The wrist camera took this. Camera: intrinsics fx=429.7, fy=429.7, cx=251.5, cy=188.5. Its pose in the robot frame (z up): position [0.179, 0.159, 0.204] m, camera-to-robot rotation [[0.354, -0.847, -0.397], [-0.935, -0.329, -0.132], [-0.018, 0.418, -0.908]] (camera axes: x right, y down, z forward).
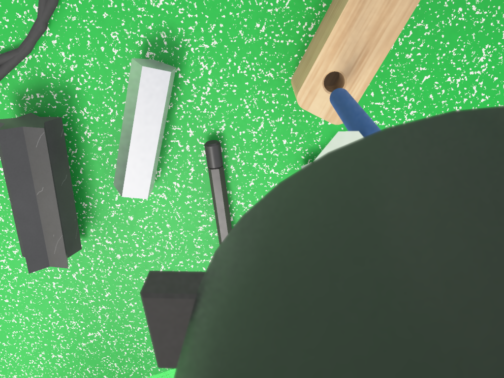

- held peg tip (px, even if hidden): [339, 97]
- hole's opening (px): [334, 82]
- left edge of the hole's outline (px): [324, 82]
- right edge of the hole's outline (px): [345, 82]
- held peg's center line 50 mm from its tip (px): [366, 134]
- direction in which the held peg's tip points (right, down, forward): [0.02, -0.42, 0.91]
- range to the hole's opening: 19.2 cm

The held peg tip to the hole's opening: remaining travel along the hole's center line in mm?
Unclear when looking along the axis: probably 5 to 26 mm. A side view would settle it.
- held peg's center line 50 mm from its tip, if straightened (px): [366, 134]
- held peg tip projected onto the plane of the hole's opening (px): [335, 92]

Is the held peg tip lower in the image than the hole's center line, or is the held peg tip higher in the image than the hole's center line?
lower

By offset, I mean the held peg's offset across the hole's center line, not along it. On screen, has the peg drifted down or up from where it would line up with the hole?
Down

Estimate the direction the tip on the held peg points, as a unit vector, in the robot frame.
[0.00, 0.00, -1.00]

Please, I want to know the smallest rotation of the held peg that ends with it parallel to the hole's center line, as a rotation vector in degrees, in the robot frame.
[0, 0, 0]

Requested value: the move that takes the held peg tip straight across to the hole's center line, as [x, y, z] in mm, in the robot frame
[3.7, 2.2, 0.0]
